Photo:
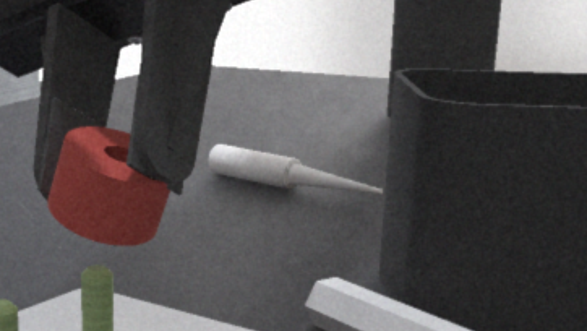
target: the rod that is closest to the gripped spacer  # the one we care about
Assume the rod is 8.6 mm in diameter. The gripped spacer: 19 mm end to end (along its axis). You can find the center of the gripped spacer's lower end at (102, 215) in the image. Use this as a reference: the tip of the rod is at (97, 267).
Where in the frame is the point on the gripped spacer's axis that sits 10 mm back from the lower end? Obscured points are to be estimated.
(112, 183)
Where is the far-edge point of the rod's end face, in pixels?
(97, 264)
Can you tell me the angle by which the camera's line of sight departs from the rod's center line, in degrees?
72
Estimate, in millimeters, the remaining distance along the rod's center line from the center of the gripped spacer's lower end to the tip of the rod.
12.7 mm
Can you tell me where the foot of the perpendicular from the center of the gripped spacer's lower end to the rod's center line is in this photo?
(96, 221)
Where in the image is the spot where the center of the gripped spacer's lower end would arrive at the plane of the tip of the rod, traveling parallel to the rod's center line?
(103, 261)
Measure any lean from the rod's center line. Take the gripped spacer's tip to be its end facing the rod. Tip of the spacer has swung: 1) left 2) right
1
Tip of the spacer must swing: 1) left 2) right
2
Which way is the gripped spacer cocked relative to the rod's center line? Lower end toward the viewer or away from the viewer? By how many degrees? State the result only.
14 deg away
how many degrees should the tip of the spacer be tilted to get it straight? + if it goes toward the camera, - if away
+14°
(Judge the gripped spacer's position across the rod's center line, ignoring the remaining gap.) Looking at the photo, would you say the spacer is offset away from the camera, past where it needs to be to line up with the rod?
Yes
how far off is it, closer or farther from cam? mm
farther, 5.7 mm
